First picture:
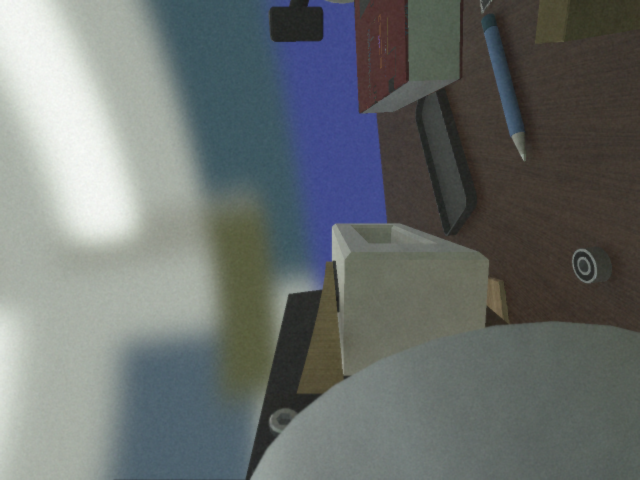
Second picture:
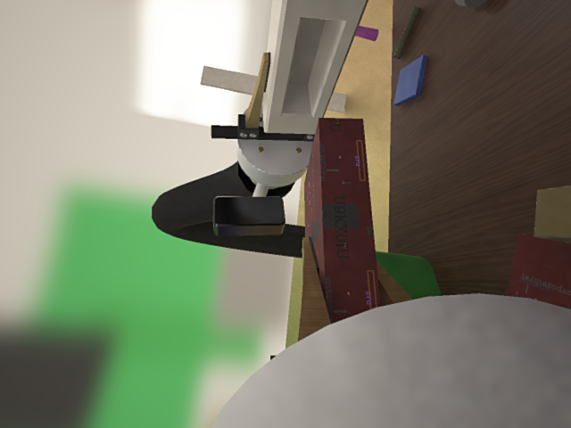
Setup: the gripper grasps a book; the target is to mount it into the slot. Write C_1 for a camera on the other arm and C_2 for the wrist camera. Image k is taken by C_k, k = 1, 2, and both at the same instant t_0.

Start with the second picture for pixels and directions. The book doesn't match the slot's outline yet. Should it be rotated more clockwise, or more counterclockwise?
It should be rotated more clockwise.
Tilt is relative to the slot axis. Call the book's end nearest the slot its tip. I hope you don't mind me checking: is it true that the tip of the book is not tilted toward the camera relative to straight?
No
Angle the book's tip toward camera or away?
away
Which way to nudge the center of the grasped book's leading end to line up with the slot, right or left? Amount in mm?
Left, 4.3 mm
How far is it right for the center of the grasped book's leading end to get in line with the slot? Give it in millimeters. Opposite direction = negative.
-4.3
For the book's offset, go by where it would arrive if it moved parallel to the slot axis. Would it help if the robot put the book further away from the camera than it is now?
No
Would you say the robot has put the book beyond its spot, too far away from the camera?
Yes
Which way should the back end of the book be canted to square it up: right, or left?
It should be canted right.
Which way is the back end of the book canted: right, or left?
It's canted left.
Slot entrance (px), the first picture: [383, 232]
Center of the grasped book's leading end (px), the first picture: [399, 100]
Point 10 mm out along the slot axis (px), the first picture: [384, 208]
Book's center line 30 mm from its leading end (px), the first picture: [397, 16]
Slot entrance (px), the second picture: [308, 76]
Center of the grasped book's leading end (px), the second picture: [328, 156]
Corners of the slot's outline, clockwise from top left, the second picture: [302, 19], [342, 23], [311, 116], [282, 114]
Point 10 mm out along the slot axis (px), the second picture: [310, 89]
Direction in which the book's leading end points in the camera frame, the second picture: [0.00, -0.95, 0.33]
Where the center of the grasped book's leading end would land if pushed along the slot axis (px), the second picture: [316, 77]
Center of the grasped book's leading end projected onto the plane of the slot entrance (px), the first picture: [395, 232]
